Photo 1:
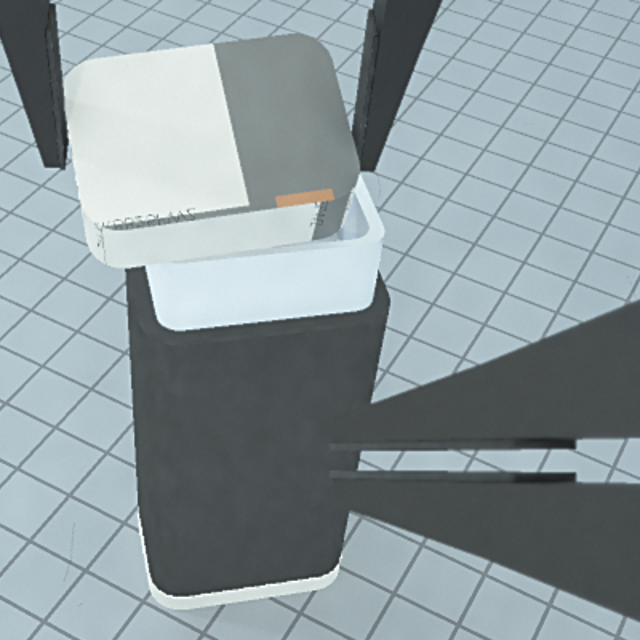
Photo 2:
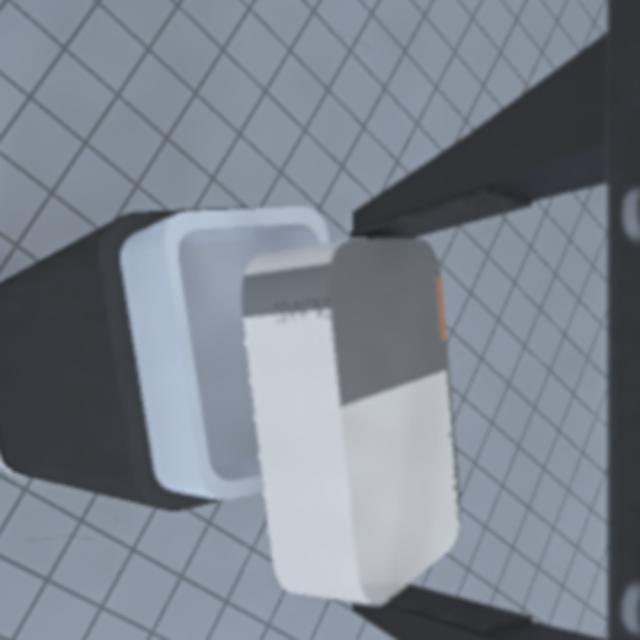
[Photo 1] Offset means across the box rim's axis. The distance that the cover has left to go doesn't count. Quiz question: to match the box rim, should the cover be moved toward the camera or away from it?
Away from it
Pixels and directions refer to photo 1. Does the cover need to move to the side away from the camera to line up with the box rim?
Yes
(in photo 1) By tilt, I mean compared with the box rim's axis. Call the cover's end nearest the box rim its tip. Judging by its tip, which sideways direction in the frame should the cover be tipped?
Right
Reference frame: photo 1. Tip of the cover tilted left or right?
Left
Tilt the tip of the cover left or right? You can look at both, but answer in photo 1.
Right
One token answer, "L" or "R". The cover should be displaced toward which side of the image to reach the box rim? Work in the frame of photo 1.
R
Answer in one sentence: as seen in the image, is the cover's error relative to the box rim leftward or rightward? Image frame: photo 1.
Its error is leftward.
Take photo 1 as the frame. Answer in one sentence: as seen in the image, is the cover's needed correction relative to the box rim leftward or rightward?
Its needed correction is rightward.
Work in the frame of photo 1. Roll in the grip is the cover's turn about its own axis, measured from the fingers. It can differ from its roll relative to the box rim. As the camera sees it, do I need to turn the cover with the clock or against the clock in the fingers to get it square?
with
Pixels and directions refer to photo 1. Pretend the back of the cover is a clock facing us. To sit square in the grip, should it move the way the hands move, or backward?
It should move the way the hands move, 10.4°.
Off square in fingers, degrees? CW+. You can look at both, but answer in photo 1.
-10.4°
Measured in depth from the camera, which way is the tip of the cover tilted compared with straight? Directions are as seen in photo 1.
Away from the camera
